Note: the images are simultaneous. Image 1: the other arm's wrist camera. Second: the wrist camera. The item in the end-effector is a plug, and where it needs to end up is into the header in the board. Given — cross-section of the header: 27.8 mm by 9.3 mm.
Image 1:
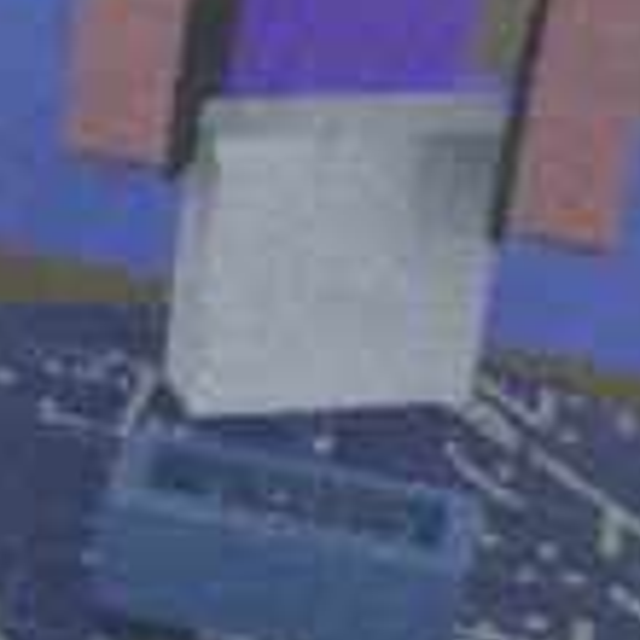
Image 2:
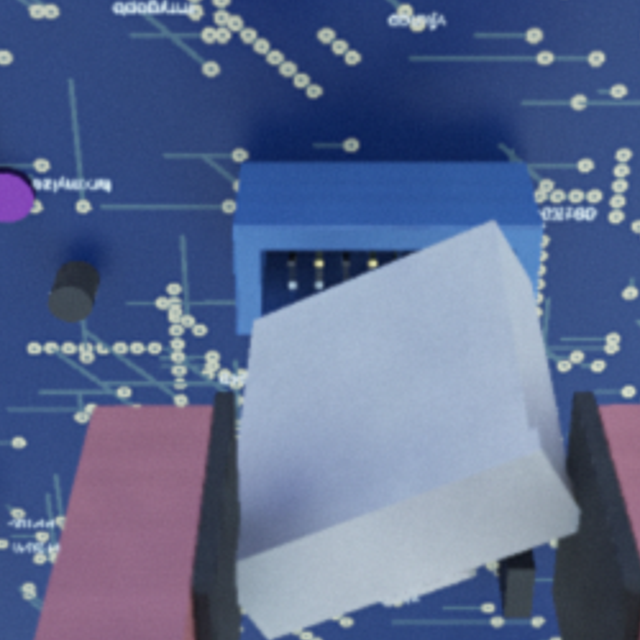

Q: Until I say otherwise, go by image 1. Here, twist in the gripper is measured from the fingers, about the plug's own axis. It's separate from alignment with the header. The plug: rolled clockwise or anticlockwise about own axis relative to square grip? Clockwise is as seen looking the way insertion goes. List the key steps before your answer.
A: Across its leading end, its midline runs from [177, 396] to [451, 381]
Square in the fingers, that would run from [174, 363] to [462, 414]
So it's rolled about 29° anticlockwise
=> Anticlockwise
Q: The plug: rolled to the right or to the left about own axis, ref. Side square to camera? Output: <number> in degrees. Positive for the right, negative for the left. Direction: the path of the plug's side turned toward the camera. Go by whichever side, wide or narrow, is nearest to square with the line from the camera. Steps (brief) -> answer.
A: Across its leading end, its midline runs from [177, 396] to [451, 381]
Square to the camera, that would run from [172, 369] to [462, 408]
So it's rolled about 23° to the right
=> 23
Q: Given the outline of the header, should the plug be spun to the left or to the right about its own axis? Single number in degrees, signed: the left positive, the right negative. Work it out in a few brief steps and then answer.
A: Across its leading end, its midline runs from [177, 396] to [451, 381]
Matched to the header, that would run from [174, 363] to [462, 414]
So it's rolled about 29° to the right
=> 29
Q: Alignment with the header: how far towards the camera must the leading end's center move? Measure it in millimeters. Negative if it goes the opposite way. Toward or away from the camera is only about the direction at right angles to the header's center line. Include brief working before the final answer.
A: Image 1: leading end at [316, 388], header at [295, 494]
Image 2: leading end at [390, 299], header at [387, 283]
Let g be the gap along the axis, d the offset away from image 1's camera, and s the offset to the right in image 1
s ≈ 0.3 mm
In image 1 it looks 10.0 mm out along the axis: 0.88 g + 0.48 d = 10.0
In image 2 it looks 1.6 mm out along the axis: 0.66 g - 0.75 d - 0.01 s = 1.6
Solving: g = 8.5 mm, d = 5.3 mm
=> 5.3
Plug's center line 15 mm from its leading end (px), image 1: [335, 241]
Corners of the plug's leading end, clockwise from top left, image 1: [164, 375], [434, 361], [469, 402], [191, 418]
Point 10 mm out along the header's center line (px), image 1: [311, 399]
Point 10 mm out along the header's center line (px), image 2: [391, 351]
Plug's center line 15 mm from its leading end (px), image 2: [394, 420]
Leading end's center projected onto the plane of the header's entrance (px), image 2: [386, 243]
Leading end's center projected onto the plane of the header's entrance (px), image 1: [303, 468]
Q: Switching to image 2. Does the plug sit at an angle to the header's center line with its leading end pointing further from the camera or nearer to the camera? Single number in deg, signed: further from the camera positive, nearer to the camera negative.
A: 0
